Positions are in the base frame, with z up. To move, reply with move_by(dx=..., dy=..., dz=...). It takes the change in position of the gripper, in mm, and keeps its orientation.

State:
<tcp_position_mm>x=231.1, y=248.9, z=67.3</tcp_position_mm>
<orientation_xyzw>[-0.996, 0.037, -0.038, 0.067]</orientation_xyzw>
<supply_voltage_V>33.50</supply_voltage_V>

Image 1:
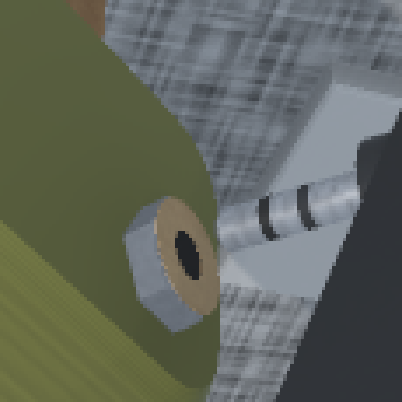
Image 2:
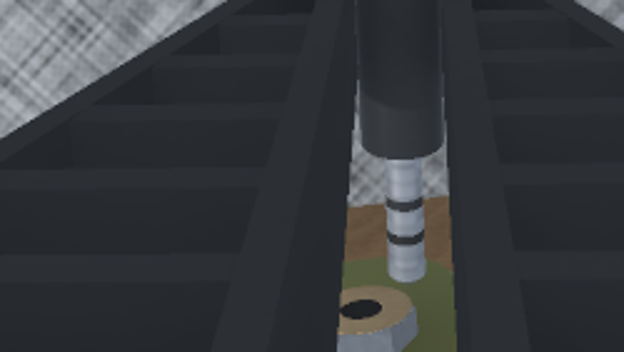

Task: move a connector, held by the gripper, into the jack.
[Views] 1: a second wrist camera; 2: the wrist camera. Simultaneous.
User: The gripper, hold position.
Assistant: move_by(dx=0.0, dy=0.0, dz=0.0)
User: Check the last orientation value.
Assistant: [-0.996, 0.037, -0.038, 0.067]
